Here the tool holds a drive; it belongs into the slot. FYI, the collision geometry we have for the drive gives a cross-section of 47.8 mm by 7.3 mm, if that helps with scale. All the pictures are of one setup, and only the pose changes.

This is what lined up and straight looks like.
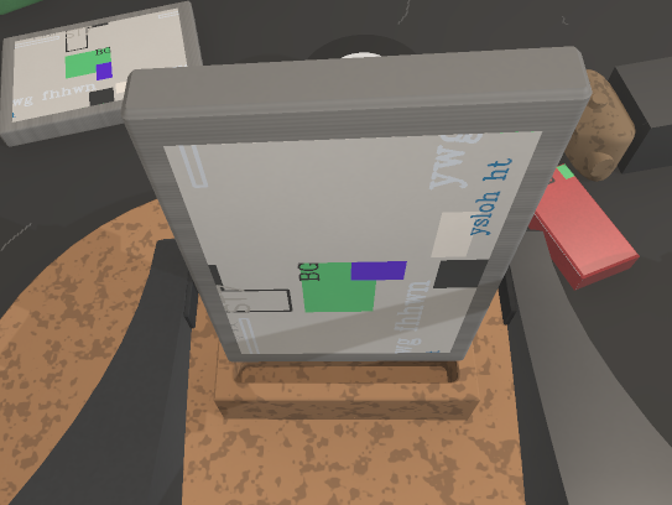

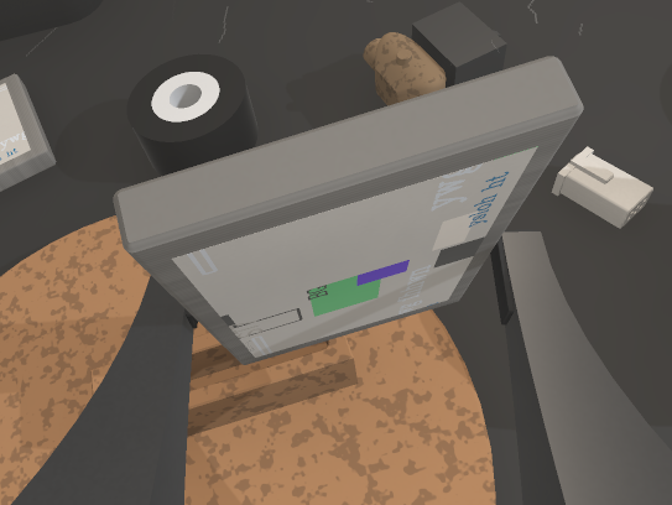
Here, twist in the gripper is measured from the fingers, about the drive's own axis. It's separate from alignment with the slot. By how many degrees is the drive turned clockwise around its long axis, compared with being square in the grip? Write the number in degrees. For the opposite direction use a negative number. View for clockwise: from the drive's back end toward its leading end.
-16
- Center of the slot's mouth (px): (216, 363)
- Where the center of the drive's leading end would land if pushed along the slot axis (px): (346, 324)
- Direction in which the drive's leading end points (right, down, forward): [0.11, 0.27, 0.96]

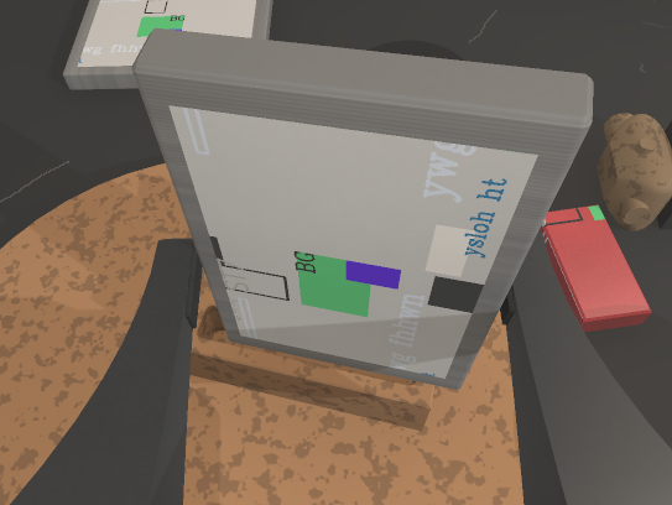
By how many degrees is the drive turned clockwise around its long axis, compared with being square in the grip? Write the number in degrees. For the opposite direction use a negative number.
13
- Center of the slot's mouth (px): (305, 342)
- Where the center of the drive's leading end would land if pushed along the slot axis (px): (342, 362)
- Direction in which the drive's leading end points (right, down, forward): [0.08, 0.49, 0.87]

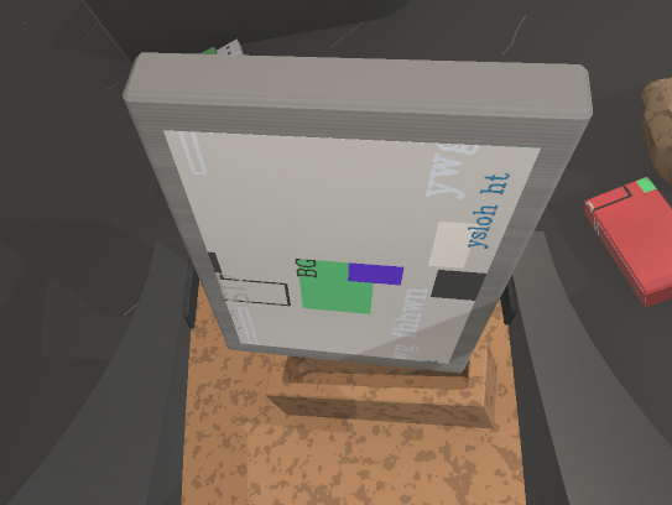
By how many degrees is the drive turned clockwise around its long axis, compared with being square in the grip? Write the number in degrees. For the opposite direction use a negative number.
7
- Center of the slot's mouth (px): (368, 369)
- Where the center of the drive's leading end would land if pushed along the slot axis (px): (386, 401)
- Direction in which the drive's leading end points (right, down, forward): [0.09, 0.46, 0.88]

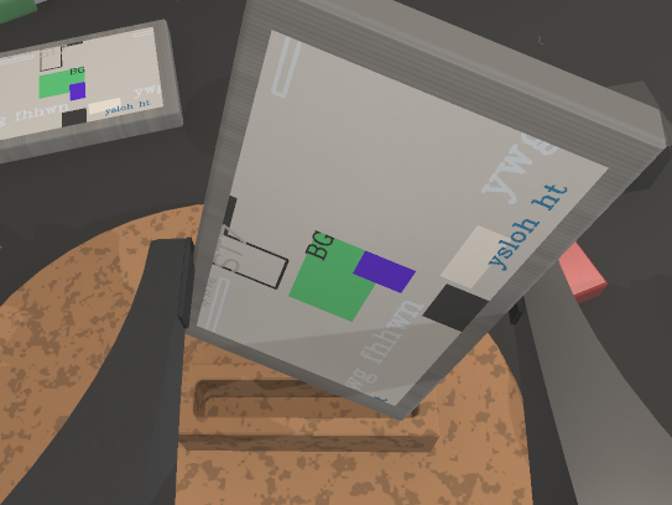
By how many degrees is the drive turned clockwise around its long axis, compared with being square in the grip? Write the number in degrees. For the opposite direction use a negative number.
15
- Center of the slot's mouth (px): (303, 397)
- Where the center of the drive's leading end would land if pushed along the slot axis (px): (298, 387)
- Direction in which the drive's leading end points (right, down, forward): [-0.24, 0.58, 0.78]
